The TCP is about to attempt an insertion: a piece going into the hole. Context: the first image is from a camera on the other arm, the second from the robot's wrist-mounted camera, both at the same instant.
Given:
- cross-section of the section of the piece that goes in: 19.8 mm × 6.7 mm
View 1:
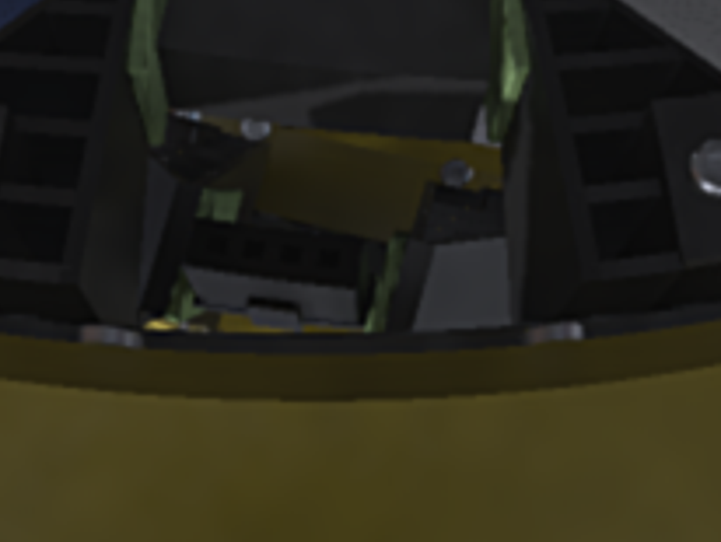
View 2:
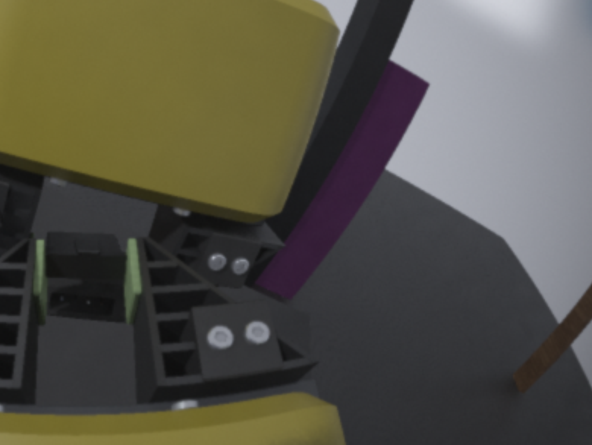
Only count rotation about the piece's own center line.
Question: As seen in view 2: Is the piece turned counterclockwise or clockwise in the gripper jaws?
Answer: Clockwise

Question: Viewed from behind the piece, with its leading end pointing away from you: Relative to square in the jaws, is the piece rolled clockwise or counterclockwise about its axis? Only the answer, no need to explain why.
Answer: Clockwise

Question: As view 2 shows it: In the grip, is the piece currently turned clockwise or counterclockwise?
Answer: Clockwise
